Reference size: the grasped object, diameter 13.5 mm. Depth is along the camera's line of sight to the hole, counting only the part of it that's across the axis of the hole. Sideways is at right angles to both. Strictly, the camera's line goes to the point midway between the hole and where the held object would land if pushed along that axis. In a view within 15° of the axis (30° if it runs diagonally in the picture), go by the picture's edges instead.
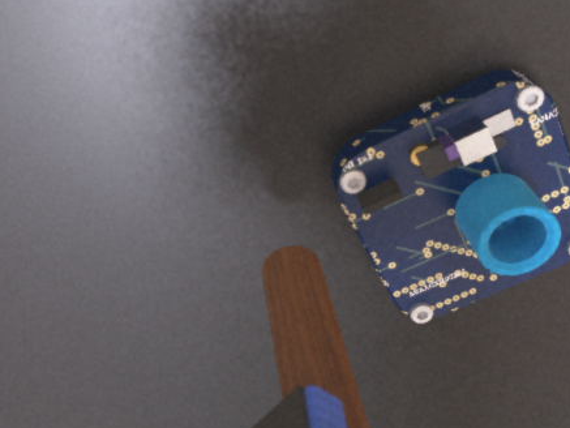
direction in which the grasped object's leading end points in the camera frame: [-0.07, -0.50, 0.86]
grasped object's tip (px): [291, 269]
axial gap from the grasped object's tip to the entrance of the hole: 0.0057 m
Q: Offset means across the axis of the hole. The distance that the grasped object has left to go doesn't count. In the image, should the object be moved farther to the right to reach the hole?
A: Yes
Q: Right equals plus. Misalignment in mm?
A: -49.5 mm
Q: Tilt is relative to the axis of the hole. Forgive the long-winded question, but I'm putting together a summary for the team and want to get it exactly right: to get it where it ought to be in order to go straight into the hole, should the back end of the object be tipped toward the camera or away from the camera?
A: Toward
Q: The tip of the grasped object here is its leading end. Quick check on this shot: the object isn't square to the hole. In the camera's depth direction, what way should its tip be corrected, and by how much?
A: Away from the camera, 2°
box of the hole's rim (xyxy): [490, 218, 548, 266]
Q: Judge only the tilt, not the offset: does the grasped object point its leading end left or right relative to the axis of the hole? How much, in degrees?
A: left, 1°
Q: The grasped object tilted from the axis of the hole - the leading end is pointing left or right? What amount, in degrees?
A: left, 1°
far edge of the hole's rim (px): [526, 263]
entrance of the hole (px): [519, 242]
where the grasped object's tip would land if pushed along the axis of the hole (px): [288, 254]
